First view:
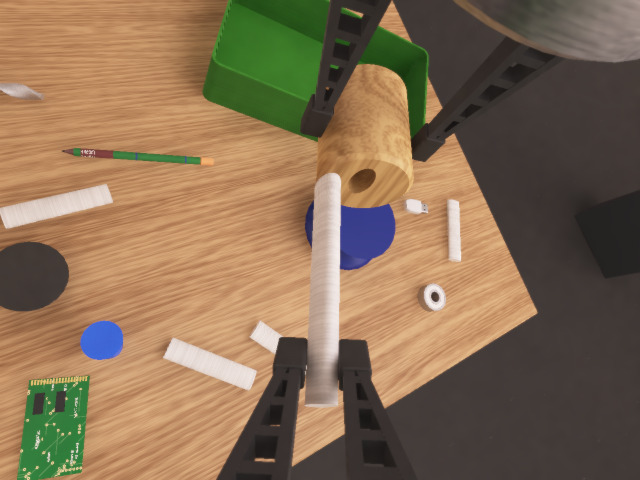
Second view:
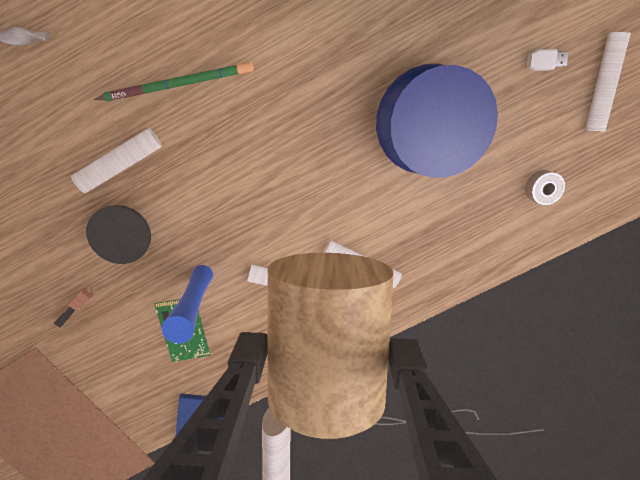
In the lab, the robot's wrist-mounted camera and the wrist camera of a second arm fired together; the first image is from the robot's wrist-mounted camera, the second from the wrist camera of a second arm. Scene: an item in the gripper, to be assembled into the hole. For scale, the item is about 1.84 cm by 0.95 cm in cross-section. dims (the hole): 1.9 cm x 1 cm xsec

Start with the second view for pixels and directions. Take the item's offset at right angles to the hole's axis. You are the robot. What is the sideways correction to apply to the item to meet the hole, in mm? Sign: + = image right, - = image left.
+14.6 mm
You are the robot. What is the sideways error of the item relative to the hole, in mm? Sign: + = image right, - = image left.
-14.6 mm
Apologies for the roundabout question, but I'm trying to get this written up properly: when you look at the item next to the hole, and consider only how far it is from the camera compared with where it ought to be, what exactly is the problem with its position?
It's too far from the camera
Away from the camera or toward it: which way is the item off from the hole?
away
